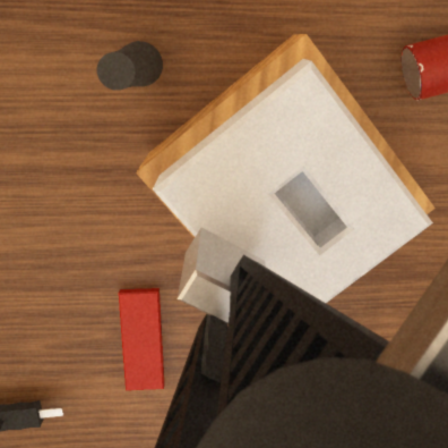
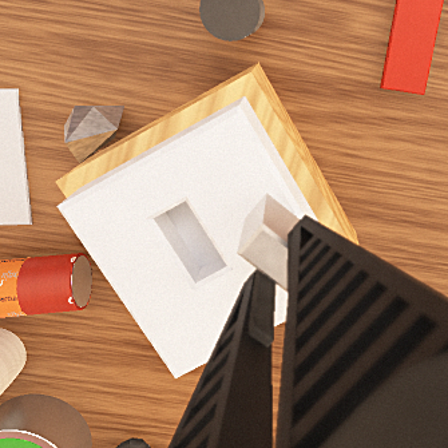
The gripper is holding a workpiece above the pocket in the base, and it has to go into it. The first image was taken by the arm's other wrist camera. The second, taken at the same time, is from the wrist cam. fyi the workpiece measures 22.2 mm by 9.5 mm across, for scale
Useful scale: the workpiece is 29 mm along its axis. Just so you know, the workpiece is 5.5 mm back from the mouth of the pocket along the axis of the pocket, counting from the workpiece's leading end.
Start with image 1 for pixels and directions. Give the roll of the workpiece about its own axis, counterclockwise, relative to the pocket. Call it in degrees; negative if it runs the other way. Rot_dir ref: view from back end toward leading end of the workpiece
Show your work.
Across its leading end, its midline runs from (196, 240) to (254, 270)
Matched to the pocket, that would run from (203, 231) to (246, 278)
So it's rolled about 20° counterclockwise
=> 20
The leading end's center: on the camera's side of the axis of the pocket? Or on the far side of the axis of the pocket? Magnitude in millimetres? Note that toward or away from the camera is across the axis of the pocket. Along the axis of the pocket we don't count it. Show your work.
Image 1: leading end at (225, 255), pocket at (312, 211)
Image 2: leading end at (286, 228), pocket at (189, 244)
Let g be the gap along the axis, d the offset away from image 1's camera, and s the offset to the right in image 1
s ≈ -29.0 mm
In image 1 it looks 0.1 mm out along the axis: 0.35 g + 0.91 d + 0.23 s = 0.1
In image 2 it looks -14.5 mm out along the axis: 0.42 g - 0.8 d + 0.43 s = -14.5
Solving: g = 5.4 mm, d = 5.4 mm
=> Far side, 5.4 mm
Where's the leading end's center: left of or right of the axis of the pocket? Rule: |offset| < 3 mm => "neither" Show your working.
Leading end at (225, 255), pocket at (312, 211)
Gap along the axis ≈ 5.5 mm
Pushed straight in, it lands at (225, 248)
Its miss has a component of 92.4 px left
Scale that way ≈ 3.18 px/mm
Offset = 92.4 / 3.18 = 29.1 mm
=> Left
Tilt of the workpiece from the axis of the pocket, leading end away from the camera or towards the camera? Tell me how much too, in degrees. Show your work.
Leading end at (225, 255)
20 mm back along its center line: (225, 287)
If it were straight, that would be at (225, 284)
The difference has a component of 3.2 px away from the camera
At about 3.43 px/mm, that's 3.2 / 3.43 = 0.9 mm
Its back end leans asin(0.9 / 20) = 3° that way, so its leading end points towards the camera
=> Towards, 3°
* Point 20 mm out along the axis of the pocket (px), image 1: (323, 234)
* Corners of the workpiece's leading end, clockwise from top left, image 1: (202, 229), (260, 260), (247, 280), (189, 250)
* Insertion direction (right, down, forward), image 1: [-0.07, -0.25, 0.97]
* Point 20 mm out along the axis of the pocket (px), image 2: (175, 274)
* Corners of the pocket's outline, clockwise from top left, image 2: (151, 220), (184, 202), (226, 268), (194, 285)
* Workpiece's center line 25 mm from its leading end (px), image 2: (285, 261)
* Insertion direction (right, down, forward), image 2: [-0.04, -0.20, 0.98]
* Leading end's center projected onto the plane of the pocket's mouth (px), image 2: (286, 221)
